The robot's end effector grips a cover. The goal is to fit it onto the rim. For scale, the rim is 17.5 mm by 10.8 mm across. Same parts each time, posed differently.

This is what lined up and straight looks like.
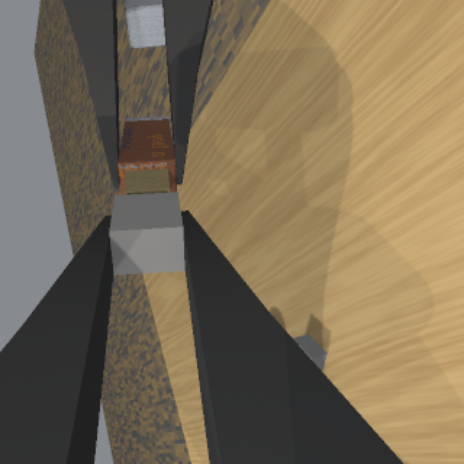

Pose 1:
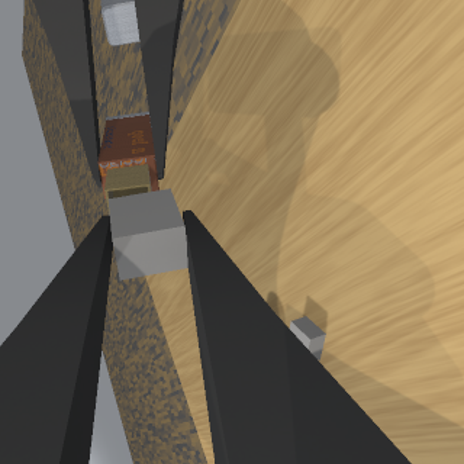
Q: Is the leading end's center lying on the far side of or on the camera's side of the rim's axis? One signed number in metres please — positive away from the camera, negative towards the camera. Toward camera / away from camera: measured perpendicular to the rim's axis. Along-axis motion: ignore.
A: -0.0005
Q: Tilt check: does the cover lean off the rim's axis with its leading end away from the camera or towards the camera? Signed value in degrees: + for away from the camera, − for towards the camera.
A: -2
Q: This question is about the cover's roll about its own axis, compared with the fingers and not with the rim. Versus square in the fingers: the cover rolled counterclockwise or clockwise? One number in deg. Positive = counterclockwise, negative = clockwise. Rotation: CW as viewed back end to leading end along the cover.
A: +4
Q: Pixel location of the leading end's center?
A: (142, 212)

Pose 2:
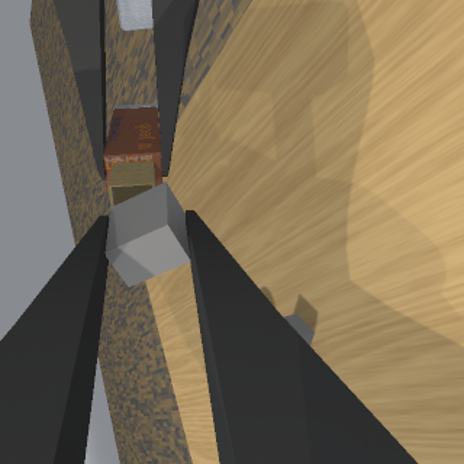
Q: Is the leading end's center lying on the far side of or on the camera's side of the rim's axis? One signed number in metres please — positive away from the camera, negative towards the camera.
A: -0.0009
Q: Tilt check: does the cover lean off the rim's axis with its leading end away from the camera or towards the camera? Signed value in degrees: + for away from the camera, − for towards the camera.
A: -3
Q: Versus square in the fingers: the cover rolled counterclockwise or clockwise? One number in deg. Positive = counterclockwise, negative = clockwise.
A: +25
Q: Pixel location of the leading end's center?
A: (148, 210)

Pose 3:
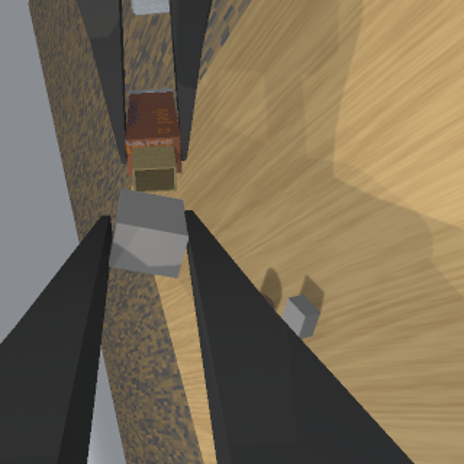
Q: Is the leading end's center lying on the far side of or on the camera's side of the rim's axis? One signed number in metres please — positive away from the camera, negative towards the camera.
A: +0.0027
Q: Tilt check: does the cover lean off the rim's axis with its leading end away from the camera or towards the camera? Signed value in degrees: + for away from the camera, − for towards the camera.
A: +5
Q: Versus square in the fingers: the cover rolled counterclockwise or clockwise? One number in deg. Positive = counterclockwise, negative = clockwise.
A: -15
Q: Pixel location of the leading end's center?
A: (148, 213)

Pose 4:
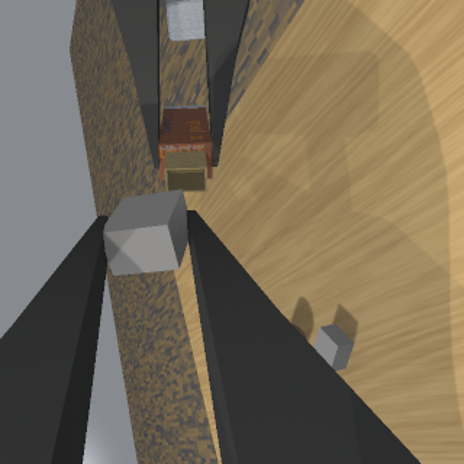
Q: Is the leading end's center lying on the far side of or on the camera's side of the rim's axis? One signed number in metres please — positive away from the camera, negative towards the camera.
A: +0.0024
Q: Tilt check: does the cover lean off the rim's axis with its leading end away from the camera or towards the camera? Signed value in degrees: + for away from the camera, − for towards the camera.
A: -1
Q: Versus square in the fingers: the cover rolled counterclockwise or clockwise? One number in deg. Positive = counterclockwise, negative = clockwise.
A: +11
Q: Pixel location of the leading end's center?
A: (157, 212)

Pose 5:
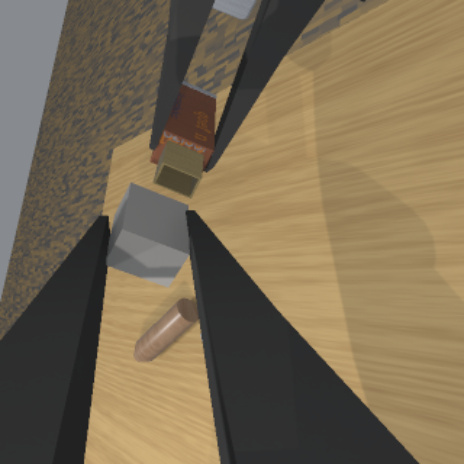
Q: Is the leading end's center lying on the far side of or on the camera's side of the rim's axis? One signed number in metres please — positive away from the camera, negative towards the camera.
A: -0.0013
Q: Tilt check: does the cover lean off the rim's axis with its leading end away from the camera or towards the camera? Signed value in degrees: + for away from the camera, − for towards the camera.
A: -1
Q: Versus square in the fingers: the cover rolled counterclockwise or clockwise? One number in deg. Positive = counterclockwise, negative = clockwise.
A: -27
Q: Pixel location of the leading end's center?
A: (151, 209)

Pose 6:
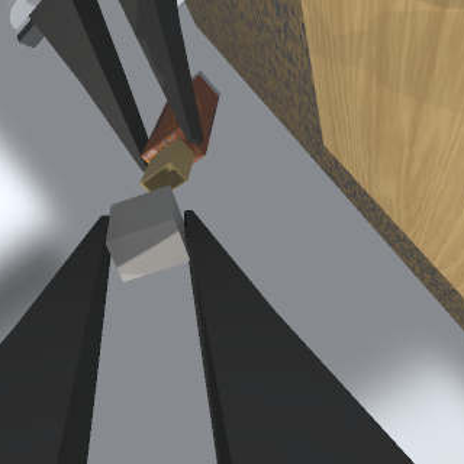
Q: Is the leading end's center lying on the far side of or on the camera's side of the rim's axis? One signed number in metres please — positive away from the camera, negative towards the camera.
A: -0.0023
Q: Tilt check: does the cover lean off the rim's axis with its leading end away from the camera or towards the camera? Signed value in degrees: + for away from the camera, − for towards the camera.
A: +14
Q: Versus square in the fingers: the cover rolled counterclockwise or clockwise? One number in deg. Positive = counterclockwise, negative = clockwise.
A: +17
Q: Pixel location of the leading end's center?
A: (147, 213)
